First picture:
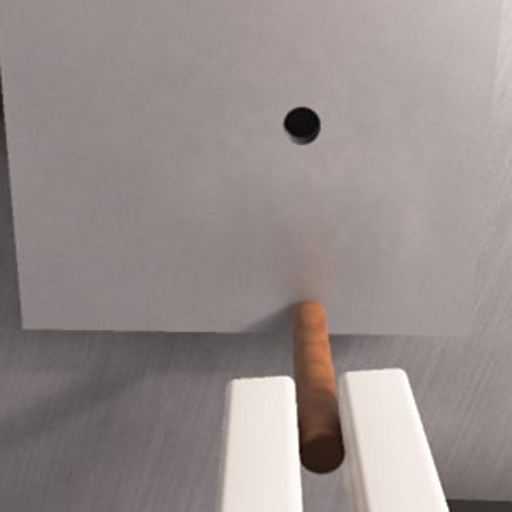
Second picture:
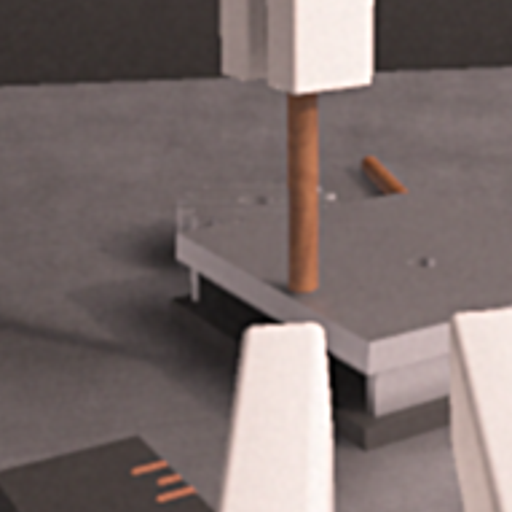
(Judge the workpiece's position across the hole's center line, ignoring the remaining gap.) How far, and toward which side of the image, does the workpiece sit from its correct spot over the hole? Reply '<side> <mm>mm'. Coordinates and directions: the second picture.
left 31mm
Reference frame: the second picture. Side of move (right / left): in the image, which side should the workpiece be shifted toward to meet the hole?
Right
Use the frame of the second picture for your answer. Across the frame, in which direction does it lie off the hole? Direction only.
left
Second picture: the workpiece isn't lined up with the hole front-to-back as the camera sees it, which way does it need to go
back, away from the camera
